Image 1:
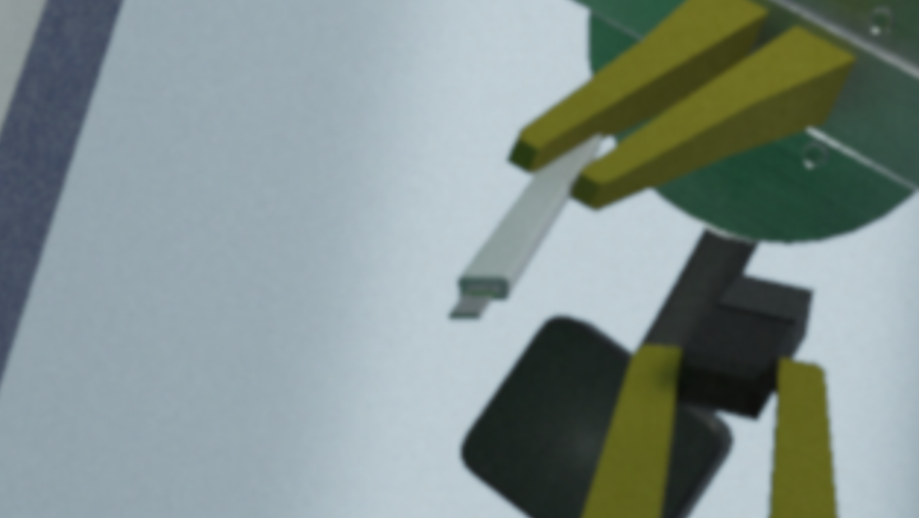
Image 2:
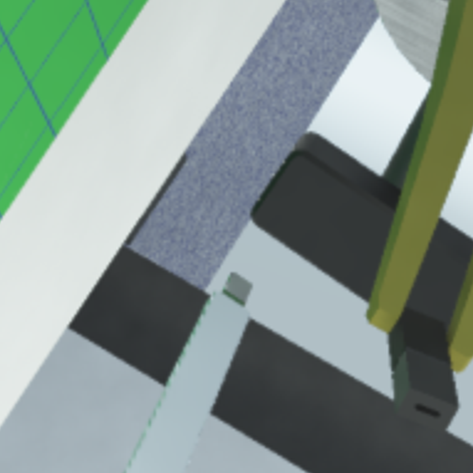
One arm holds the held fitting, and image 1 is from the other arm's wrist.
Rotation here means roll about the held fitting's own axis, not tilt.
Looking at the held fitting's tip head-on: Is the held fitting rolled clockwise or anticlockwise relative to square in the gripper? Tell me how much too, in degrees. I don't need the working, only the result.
Anticlockwise, 26°
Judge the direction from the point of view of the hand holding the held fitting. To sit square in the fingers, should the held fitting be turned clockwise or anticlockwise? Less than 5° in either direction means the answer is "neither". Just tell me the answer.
Anticlockwise
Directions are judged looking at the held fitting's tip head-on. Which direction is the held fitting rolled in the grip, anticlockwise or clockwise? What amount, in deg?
Anticlockwise, 26°
